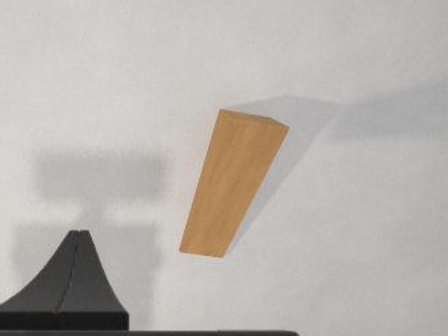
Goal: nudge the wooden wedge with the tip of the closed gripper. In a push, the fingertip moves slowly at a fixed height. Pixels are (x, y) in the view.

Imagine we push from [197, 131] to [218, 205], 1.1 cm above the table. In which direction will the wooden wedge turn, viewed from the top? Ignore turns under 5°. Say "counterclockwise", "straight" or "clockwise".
counterclockwise
